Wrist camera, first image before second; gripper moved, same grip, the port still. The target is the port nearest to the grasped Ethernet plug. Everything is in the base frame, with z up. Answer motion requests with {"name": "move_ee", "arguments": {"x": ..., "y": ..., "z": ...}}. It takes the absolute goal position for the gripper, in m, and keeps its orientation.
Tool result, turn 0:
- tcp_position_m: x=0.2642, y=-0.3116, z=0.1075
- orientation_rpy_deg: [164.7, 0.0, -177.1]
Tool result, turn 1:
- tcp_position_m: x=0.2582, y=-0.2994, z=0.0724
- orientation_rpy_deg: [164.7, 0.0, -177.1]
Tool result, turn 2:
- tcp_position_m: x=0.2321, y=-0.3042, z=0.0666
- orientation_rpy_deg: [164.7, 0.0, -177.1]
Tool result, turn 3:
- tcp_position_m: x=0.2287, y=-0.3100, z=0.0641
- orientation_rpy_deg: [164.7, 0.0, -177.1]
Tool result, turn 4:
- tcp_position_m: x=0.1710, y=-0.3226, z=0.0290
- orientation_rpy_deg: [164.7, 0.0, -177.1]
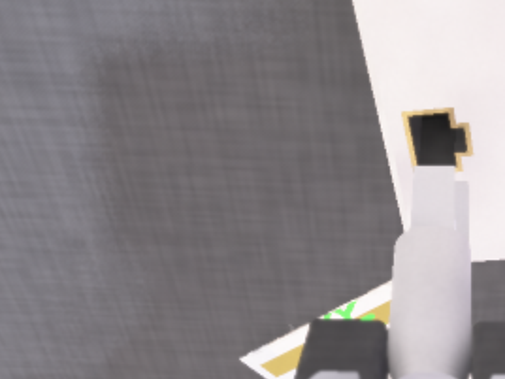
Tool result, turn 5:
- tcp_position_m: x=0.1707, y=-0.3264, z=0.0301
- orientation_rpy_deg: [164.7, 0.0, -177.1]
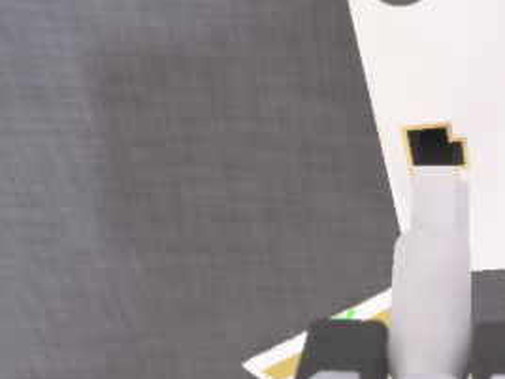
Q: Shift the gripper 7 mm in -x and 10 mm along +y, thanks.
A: {"name": "move_ee", "arguments": {"x": 0.1637, "y": -0.3164, "z": 0.0301}}
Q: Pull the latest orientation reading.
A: [164.7, 0.0, -177.1]
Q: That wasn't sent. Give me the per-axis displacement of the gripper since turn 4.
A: x=-0.0003, y=-0.0038, z=0.0011
